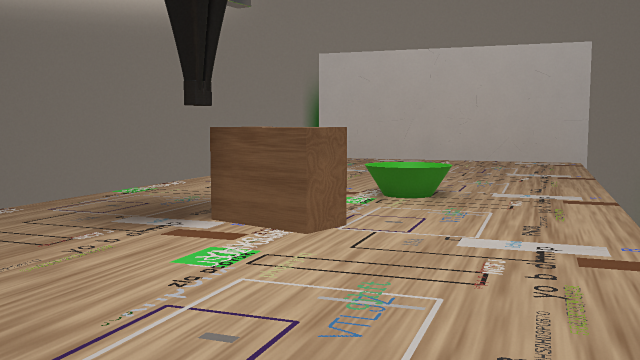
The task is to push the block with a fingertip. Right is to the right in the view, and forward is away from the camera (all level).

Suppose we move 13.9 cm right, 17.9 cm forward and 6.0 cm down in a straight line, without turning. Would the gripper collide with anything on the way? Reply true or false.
true
